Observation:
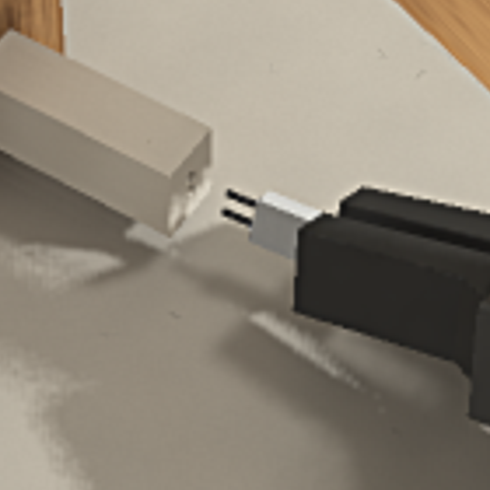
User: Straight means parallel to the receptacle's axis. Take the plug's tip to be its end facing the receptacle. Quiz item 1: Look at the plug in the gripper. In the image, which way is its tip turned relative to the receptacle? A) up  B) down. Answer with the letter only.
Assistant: B
